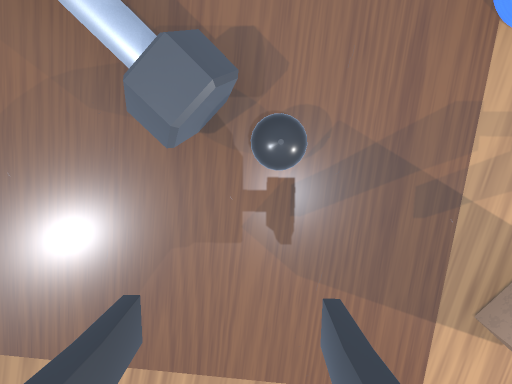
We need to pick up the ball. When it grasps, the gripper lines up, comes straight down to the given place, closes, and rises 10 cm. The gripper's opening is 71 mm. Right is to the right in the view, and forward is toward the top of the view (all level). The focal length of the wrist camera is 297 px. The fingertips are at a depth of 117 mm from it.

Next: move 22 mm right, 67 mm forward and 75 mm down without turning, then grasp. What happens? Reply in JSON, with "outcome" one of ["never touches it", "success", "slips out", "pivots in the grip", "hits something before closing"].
{"outcome": "success"}

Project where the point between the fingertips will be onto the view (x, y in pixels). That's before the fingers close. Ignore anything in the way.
(277, 149)
